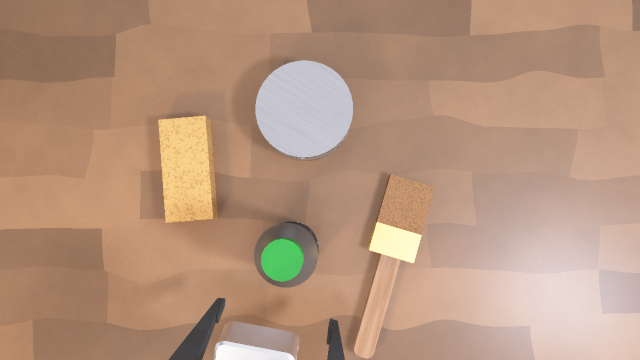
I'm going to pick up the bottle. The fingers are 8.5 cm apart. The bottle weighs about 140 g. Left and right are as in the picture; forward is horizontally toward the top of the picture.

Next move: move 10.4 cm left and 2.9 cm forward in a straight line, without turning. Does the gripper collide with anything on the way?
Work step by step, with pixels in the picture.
Path of the gripper's tip: [277, 312] to [149, 275]
Height above the table: 5.9 cm to 5.9 cm
Nothing is in the way.
Answer: No.
